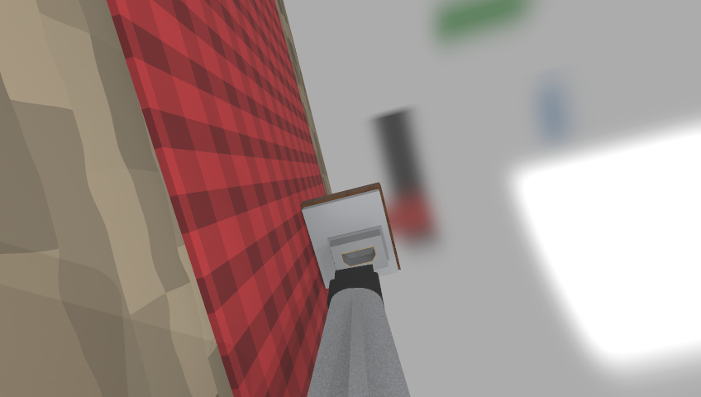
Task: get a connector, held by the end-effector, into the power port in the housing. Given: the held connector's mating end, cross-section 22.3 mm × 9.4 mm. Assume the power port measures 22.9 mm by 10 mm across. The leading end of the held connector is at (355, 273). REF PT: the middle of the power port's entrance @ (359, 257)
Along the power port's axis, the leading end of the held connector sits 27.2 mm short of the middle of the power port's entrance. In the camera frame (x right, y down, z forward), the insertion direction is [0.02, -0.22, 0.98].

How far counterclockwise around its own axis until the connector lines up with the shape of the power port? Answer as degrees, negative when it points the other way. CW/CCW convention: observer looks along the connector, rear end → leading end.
3
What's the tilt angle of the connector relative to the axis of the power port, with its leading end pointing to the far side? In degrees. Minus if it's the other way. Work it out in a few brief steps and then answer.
If it were straight, the connector would be seen about 28° from end-on
It's seen about 33° from end-on
Its rear end leans 33 - 28 = 5° to the far side, so its leading end points to the near side
So: -5
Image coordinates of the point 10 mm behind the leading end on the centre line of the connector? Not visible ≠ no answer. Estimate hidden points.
(355, 283)
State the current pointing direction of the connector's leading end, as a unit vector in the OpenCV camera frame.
[0.00, -0.29, 0.96]
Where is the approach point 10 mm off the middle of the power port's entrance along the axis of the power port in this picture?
(359, 263)
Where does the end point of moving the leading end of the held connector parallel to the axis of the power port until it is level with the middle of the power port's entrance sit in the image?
(355, 254)
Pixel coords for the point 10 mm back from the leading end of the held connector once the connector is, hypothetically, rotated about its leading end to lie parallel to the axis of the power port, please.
(355, 282)
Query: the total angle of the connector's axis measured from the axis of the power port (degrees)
4
